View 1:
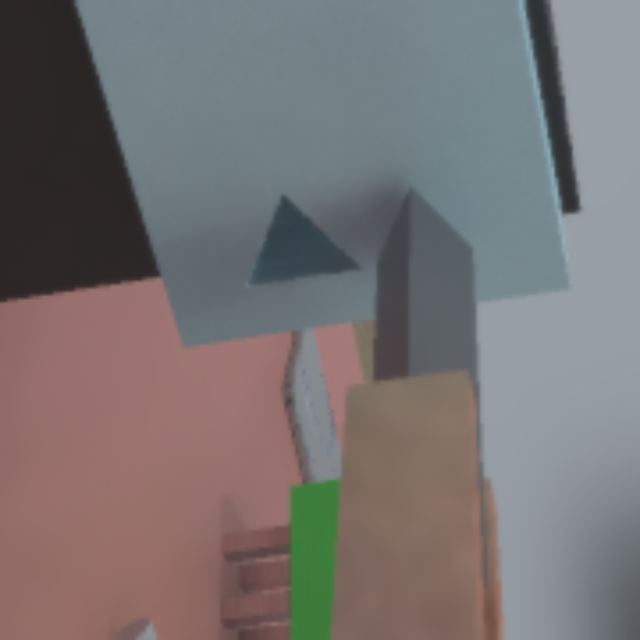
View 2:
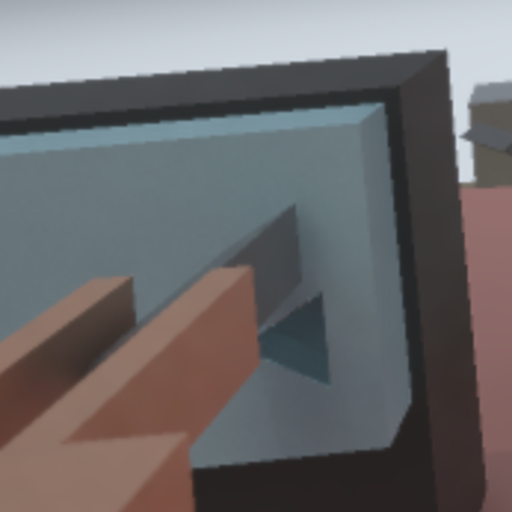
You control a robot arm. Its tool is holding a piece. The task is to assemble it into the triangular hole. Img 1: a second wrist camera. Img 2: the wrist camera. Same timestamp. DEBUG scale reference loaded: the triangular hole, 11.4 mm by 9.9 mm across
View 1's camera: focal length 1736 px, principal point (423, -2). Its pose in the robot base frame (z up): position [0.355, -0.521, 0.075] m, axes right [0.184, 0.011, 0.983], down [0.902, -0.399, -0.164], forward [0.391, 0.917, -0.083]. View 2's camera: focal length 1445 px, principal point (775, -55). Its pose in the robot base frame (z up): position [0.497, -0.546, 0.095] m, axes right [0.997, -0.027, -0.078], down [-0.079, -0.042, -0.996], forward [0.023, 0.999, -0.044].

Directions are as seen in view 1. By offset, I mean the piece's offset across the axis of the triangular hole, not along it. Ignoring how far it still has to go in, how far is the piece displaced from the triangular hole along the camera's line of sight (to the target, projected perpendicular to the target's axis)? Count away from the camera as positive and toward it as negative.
-4.1 mm
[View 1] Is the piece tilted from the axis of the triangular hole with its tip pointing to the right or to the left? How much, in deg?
0°
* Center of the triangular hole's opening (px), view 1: (297, 250)
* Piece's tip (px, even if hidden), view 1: (420, 229)
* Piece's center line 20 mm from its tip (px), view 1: (420, 362)
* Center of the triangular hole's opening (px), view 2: (297, 342)
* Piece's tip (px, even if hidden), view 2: (275, 243)
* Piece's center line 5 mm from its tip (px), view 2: (264, 253)
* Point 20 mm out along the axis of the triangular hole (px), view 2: (250, 402)
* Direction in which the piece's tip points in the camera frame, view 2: [-0.08, -0.04, 1.00]
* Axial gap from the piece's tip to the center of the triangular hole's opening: 1.3 mm
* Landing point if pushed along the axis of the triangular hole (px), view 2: (278, 240)
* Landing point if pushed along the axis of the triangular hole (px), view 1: (420, 222)
